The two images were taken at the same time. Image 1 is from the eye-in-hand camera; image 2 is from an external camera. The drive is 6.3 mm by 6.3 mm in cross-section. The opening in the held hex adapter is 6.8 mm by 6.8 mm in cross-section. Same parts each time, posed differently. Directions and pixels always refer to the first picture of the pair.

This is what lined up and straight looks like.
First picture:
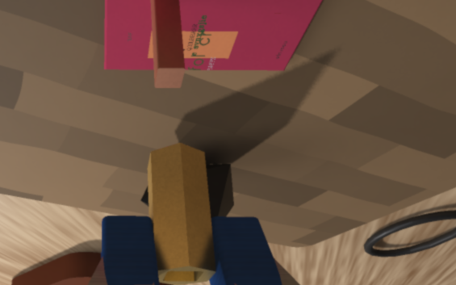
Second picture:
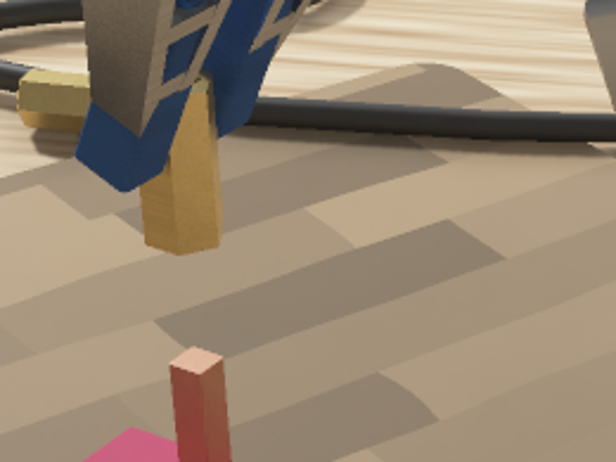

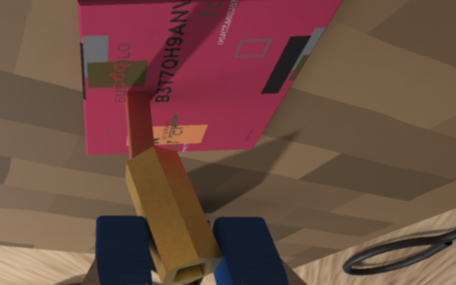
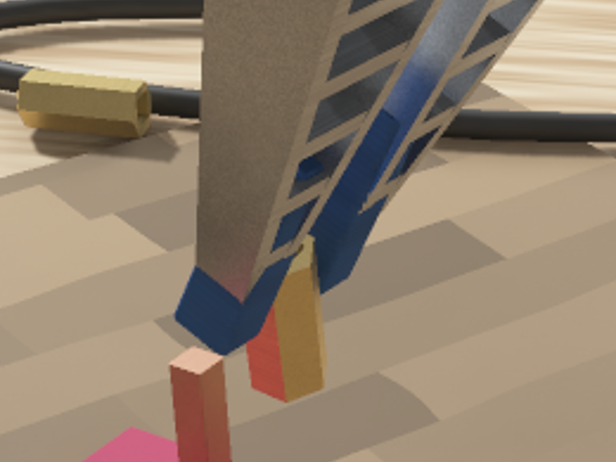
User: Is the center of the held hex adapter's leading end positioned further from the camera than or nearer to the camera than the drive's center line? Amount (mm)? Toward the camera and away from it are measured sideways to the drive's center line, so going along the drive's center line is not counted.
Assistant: 17.7 mm nearer
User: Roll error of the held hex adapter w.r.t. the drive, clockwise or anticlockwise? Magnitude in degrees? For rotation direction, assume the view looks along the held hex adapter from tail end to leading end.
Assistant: 0°
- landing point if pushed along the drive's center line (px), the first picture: (149, 155)

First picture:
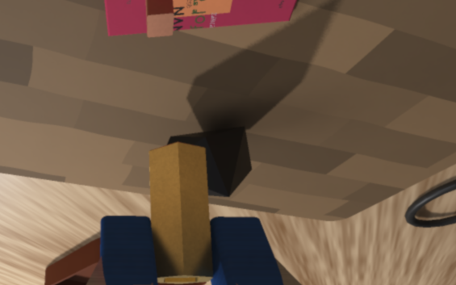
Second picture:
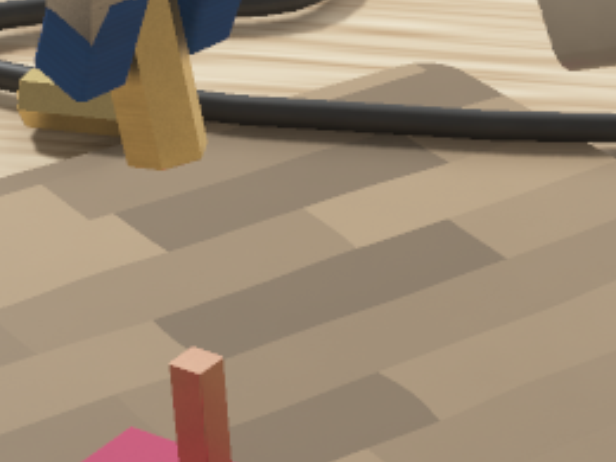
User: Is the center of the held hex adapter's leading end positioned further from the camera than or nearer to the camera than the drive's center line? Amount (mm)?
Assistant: 0.5 mm further
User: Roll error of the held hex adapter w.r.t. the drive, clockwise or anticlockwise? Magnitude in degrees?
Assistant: 1° anticlockwise
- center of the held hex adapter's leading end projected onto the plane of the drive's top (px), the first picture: (167, 26)

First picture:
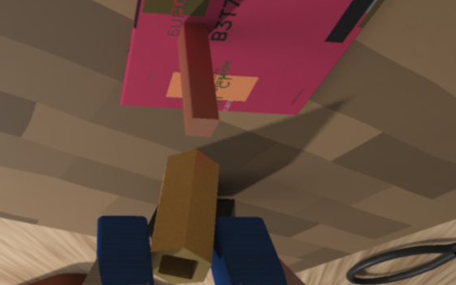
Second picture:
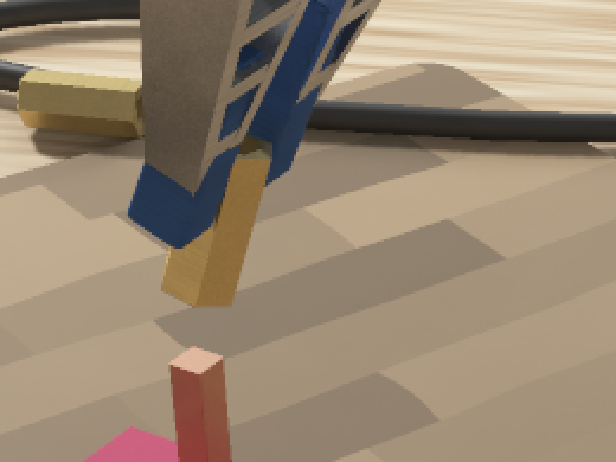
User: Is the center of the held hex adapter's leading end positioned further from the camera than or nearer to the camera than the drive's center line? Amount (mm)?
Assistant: 0.2 mm further
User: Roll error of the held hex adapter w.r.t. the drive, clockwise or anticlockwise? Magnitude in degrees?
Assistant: 4° anticlockwise
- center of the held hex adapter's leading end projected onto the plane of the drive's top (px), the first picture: (187, 130)

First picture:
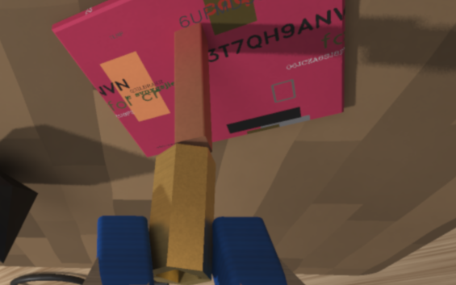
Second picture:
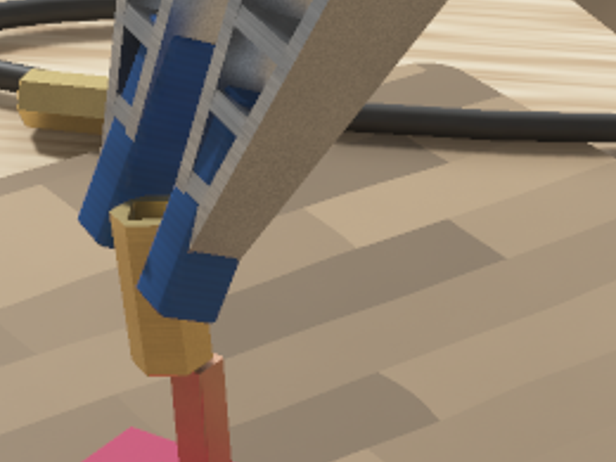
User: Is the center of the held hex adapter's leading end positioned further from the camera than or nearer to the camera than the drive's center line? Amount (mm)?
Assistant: 3.3 mm further
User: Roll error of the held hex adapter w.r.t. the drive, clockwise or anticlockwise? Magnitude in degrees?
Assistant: 30° anticlockwise
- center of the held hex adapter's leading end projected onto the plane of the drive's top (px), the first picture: (185, 156)
